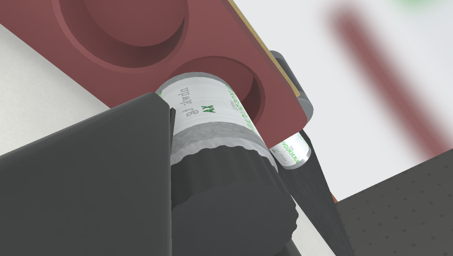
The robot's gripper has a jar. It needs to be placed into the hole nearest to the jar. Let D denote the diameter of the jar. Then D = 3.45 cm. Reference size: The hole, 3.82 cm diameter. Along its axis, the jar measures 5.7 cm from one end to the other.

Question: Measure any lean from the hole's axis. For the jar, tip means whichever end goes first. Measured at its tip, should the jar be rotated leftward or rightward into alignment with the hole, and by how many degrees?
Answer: Rightward, 9°
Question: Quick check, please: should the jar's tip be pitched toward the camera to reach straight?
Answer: Yes
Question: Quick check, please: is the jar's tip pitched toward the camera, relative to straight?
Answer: No
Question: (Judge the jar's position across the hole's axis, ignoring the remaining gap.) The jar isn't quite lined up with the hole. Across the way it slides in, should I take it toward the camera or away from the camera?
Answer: toward
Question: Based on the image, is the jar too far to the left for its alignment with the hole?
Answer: Yes
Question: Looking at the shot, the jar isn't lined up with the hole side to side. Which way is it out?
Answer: Left
